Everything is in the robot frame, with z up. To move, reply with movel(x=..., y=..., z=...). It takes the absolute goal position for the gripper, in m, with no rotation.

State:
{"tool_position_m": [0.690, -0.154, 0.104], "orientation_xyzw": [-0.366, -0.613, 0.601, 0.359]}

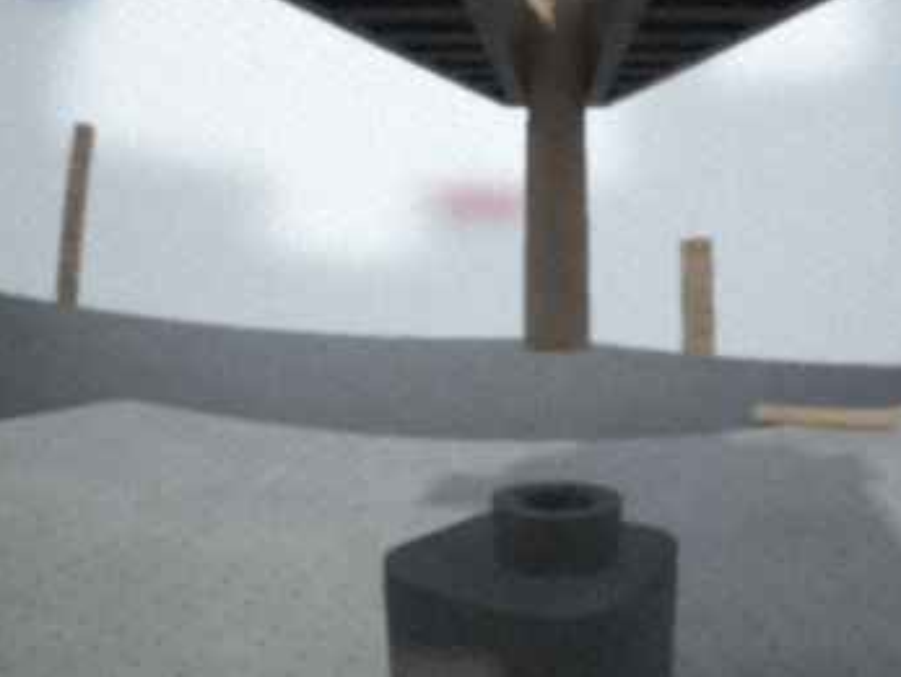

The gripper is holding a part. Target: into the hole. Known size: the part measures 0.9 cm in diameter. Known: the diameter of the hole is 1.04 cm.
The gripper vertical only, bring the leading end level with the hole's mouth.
movel(x=0.690, y=-0.154, z=0.084)
